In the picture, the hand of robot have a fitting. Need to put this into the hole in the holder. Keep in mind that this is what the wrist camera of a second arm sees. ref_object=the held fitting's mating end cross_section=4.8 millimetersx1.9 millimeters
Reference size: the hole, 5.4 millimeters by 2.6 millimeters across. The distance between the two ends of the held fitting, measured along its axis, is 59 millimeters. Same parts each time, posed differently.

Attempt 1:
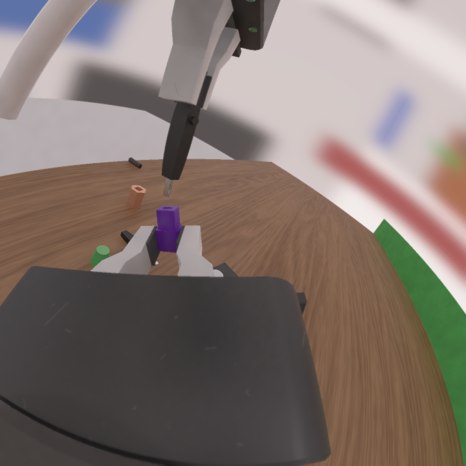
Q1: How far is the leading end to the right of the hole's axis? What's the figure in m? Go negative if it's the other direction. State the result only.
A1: -0.0003

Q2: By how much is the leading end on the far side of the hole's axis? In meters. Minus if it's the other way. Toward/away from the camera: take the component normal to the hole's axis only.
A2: -0.0012

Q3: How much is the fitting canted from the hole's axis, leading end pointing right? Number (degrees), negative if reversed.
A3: -14.9

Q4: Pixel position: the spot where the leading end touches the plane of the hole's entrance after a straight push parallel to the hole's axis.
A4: [167, 208]

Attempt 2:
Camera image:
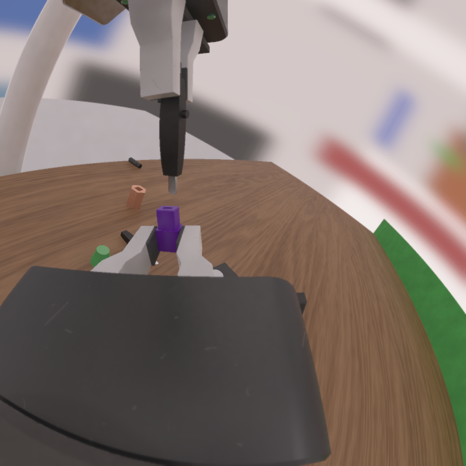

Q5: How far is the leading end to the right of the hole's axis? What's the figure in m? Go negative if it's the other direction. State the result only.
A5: 0.0034

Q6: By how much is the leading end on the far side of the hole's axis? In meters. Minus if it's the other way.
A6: -0.0016

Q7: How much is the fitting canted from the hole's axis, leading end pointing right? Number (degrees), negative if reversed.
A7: -1.7

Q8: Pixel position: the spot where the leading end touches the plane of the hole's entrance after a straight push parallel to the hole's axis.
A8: [173, 208]

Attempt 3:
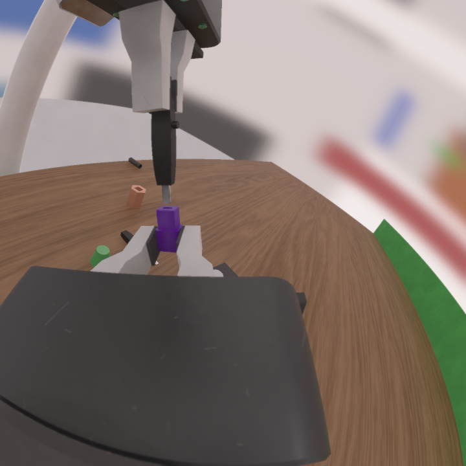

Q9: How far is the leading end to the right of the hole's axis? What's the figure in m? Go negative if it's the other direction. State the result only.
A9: 0.0000

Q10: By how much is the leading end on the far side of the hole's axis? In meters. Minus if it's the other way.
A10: 0.0000

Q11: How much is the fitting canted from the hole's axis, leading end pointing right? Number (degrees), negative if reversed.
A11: 0.0

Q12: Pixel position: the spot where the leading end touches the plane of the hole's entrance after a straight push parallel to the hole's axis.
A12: [167, 207]

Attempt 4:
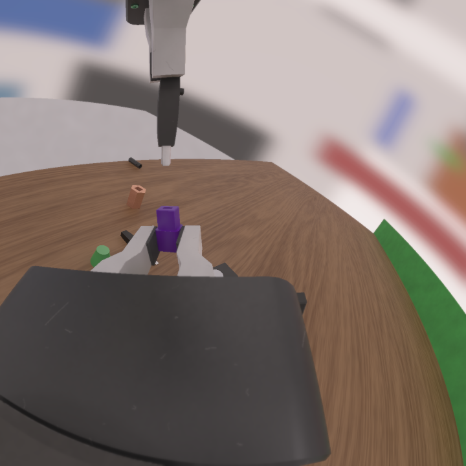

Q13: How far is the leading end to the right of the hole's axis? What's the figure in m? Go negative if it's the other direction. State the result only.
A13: 0.0005

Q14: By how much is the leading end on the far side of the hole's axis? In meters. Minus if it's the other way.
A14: 0.0012

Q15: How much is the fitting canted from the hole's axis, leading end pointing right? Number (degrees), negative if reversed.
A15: -3.3

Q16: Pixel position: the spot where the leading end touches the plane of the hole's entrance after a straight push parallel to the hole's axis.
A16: [168, 207]

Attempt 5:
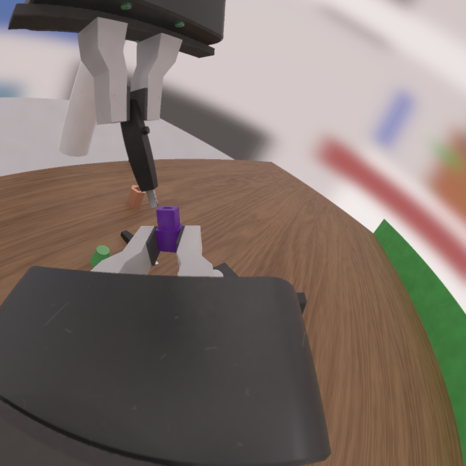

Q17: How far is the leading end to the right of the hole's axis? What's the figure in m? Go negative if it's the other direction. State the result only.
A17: -0.0067

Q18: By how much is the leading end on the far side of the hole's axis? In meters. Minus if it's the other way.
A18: 0.0028

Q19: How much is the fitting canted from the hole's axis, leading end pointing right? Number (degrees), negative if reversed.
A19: 11.5

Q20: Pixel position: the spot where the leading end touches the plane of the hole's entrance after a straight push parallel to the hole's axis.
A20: [155, 207]

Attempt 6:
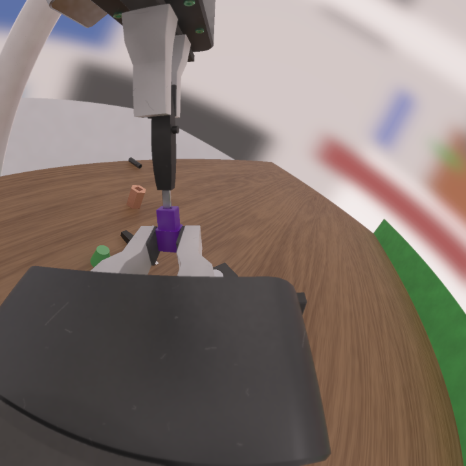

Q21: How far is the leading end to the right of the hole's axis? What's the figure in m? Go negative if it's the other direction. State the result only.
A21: -0.0001

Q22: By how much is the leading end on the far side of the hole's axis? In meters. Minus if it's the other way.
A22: -0.0002

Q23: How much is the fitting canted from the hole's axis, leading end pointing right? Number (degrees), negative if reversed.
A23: 0.0

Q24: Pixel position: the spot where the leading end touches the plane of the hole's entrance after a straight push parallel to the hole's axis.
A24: [167, 208]

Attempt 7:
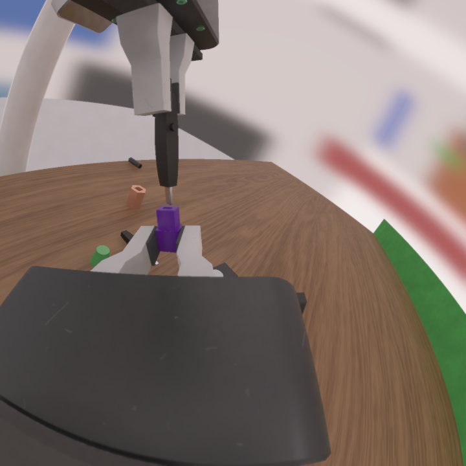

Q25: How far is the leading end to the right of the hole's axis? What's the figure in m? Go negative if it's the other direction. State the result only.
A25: 0.0013

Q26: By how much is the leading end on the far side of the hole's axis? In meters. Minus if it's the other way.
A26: 0.0016

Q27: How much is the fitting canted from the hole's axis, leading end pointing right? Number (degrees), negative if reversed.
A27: 0.0

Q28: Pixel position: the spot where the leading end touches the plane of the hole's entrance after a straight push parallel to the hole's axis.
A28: [169, 206]

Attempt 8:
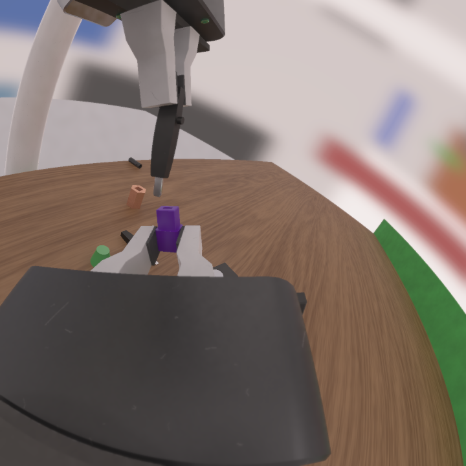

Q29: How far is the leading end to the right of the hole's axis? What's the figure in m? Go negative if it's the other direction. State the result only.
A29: -0.0051

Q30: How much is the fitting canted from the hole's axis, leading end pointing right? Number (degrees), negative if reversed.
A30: -11.4

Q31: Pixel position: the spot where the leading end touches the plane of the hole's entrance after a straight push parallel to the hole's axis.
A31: [158, 208]
